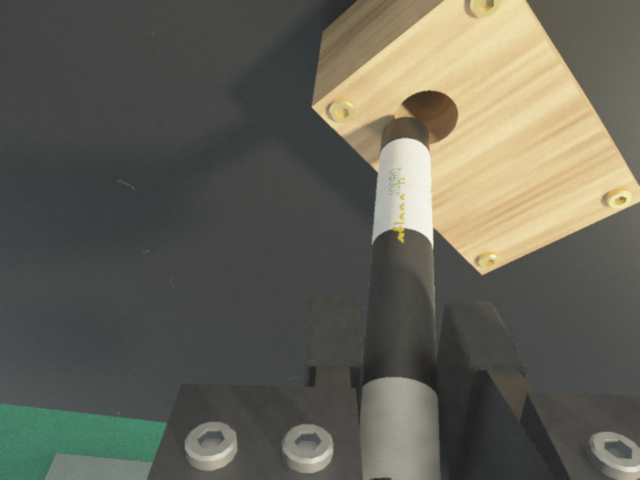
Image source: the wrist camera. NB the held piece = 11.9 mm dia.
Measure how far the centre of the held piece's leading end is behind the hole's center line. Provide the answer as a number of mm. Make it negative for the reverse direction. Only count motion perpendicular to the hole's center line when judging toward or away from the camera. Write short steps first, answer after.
Leading end at [405, 135], hole at [426, 118]
Gap along the axis ≈ 3.3 mm
Pushed straight in, it lands at [404, 128]
Its miss has a component of 5.8 px away from the viewer
Scale that way ≈ 3.39 px/mm
Offset = 5.8 / 3.39 = 1.7 mm
So: 1.7

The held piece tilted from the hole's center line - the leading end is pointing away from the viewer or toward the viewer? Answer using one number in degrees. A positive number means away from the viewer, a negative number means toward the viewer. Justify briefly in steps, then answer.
If it were straight, the held piece would be seen about 34° from end-on
It's seen about 33° from end-on
Its rear end leans 34 - 33 = 1° toward the viewer, so its leading end points away from the viewer
So: 1
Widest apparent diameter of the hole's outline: 64 px
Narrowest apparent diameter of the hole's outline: 54 px
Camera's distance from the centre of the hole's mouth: 13.7 cm
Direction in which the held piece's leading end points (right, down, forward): [0.13, -0.69, 0.71]
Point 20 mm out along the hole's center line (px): [433, 166]
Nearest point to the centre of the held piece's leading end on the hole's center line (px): [427, 125]
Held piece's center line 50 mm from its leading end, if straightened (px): [418, 287]
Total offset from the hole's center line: 5.9 mm
